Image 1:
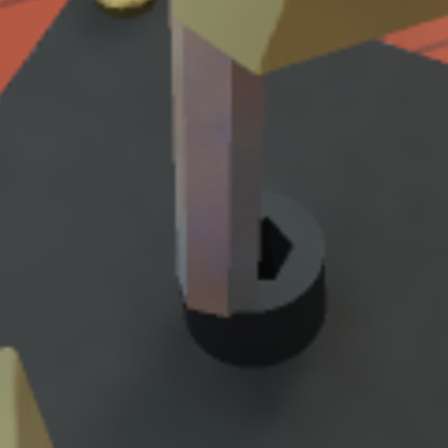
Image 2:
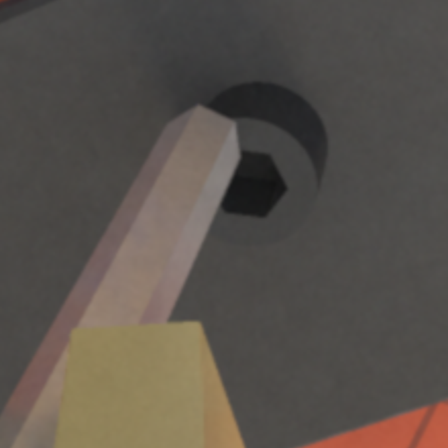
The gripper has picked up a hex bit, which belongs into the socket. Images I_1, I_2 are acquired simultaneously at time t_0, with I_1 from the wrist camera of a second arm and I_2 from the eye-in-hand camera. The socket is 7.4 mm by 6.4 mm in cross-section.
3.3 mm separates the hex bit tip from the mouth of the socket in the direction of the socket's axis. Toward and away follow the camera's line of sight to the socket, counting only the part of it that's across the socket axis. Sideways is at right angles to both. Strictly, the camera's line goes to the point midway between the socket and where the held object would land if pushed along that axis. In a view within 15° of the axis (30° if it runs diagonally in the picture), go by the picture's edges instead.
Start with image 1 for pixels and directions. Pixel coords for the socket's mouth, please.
(250, 249)
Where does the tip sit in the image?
(217, 286)
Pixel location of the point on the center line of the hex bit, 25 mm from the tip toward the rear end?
(218, 85)
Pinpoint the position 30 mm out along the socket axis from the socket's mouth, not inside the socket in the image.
(229, 6)
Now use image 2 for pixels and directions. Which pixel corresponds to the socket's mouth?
(247, 183)
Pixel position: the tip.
(205, 138)
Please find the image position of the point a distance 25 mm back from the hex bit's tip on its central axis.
(124, 297)
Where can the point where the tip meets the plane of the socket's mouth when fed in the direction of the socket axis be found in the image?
(212, 123)
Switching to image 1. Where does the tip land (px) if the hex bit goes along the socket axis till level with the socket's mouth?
(220, 308)
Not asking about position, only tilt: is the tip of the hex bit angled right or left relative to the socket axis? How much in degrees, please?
left, 4°
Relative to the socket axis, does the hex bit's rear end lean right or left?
right
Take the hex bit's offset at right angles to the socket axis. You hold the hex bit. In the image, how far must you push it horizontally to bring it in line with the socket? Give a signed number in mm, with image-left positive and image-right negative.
-3.0 mm
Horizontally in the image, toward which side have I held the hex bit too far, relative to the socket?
The left.
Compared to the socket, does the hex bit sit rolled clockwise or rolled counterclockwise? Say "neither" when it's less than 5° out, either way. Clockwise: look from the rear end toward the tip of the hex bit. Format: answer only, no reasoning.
clockwise
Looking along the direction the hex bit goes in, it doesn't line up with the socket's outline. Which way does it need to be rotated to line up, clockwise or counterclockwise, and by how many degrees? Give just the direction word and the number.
counterclockwise 19
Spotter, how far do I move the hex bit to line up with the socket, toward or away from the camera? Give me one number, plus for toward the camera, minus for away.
-5.5 mm
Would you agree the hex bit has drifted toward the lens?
Yes
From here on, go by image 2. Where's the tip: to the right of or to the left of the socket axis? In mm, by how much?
left, 4.8 mm
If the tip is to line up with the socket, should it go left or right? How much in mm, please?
right, 4.8 mm
